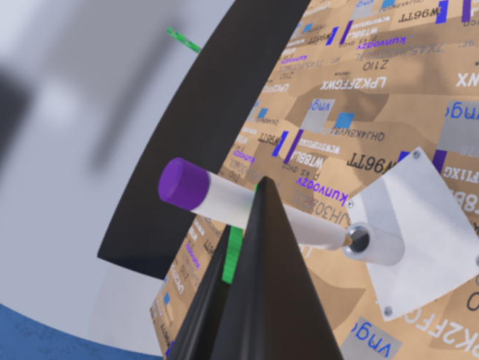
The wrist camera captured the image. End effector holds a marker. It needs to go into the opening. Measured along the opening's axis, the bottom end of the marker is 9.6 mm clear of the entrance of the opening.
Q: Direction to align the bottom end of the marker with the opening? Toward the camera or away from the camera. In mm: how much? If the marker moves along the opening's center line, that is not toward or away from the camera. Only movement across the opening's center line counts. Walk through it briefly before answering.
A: Leading end at (353, 242), opening at (357, 240)
Gap along the axis ≈ 9.6 mm
Pushed straight in, it lands at (362, 245)
Its miss has a component of 6.2 px toward the camera
Scale that way ≈ 1.37 px/mm
Offset = 6.2 / 1.37 = 4.5 mm
Answer: away, 4.5 mm

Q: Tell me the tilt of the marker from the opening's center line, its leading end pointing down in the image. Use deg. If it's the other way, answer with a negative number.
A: -1

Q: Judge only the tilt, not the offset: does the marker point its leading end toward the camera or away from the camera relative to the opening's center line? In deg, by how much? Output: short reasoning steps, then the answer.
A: If it were straight, the marker would be seen about 34° from end-on
It's seen about 29° from end-on
Its back end leans 34 - 29 = 5° toward the camera, so its leading end points away from the camera
Answer: away, 5°

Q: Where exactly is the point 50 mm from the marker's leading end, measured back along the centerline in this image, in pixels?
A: (298, 227)

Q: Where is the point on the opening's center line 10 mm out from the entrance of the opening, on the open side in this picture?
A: (348, 237)
